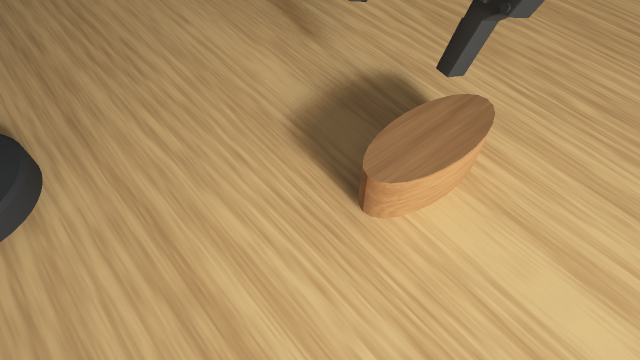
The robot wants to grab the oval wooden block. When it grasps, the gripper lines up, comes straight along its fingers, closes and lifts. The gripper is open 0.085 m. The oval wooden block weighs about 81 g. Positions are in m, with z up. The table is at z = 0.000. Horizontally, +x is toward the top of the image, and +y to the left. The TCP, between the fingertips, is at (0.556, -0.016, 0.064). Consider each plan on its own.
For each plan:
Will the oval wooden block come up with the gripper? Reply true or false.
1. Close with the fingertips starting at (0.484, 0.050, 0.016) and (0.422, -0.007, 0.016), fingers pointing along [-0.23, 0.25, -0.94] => false
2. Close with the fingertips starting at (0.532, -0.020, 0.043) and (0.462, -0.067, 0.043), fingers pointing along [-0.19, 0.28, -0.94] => false
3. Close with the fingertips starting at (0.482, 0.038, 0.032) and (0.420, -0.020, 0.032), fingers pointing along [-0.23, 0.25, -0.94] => false
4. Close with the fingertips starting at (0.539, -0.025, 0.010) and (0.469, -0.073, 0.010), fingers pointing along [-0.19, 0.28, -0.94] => true
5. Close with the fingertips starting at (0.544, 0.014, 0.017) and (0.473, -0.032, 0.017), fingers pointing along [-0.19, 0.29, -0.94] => false
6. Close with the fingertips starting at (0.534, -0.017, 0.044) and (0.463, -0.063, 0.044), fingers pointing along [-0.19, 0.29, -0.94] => false
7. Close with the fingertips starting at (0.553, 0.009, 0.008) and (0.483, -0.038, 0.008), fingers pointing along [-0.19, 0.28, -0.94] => false
